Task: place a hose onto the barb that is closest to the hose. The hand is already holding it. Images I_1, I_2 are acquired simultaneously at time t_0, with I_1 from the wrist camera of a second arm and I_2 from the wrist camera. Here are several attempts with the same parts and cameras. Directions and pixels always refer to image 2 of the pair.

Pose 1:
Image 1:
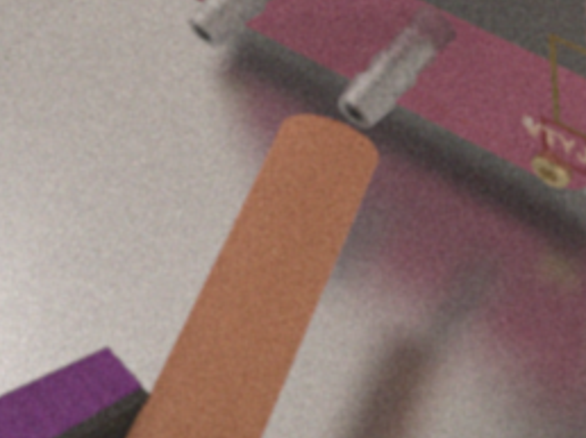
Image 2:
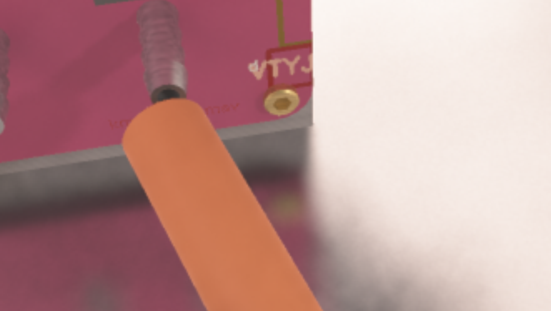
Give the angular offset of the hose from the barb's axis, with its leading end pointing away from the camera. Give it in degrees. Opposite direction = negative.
-3
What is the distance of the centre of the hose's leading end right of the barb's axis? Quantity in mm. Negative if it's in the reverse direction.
-1.2
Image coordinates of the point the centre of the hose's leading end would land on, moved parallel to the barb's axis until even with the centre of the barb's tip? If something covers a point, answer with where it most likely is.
[161, 112]
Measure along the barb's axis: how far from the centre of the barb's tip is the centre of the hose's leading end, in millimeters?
3.2 mm

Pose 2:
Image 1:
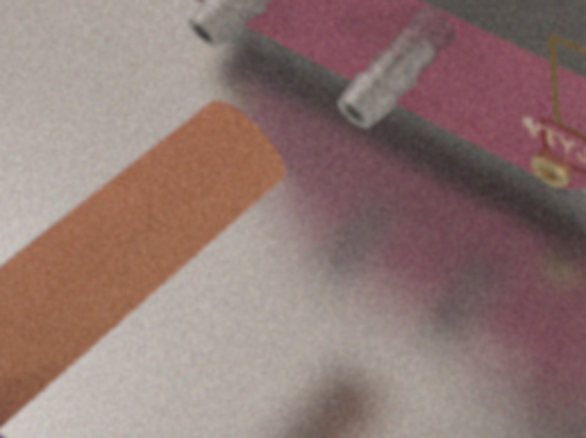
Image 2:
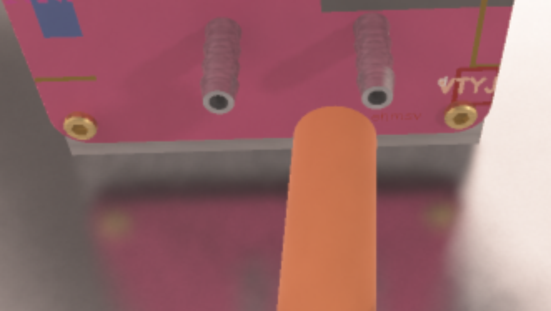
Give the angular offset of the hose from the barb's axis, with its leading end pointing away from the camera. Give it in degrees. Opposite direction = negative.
5
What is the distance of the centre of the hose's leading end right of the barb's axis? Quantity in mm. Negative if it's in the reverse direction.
-6.4
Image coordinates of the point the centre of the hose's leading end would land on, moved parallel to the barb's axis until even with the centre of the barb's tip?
[333, 89]
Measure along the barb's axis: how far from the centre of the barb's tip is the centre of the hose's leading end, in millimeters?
9.6 mm
